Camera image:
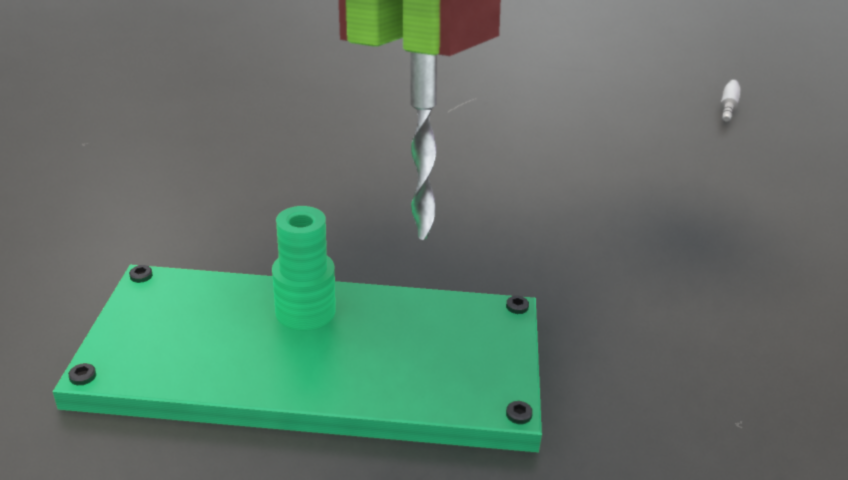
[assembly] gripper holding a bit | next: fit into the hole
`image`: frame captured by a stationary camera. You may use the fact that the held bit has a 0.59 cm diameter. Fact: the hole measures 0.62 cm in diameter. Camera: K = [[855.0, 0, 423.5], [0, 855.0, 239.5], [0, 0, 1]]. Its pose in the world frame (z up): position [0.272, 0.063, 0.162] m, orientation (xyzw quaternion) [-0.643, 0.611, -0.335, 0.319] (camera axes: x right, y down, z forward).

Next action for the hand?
Tilt the bit's tail end 9.2 degrees closer to the camera, pivoting on its bottom. Move the bit 30.7 mm left and 14.0 mm farther from the camera. Then guide it straight in.

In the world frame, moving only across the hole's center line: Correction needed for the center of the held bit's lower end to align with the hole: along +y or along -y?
+y

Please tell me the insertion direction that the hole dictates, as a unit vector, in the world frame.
[0.00, 0.00, -1.00]

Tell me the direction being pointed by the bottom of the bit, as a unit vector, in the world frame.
[-0.16, -0.04, -0.99]

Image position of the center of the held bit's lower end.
[423, 234]

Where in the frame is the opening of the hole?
[300, 219]

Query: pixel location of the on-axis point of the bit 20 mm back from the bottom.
[423, 157]

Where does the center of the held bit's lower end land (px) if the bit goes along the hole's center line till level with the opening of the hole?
[422, 250]

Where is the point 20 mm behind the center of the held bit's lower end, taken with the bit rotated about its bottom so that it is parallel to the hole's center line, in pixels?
[426, 163]
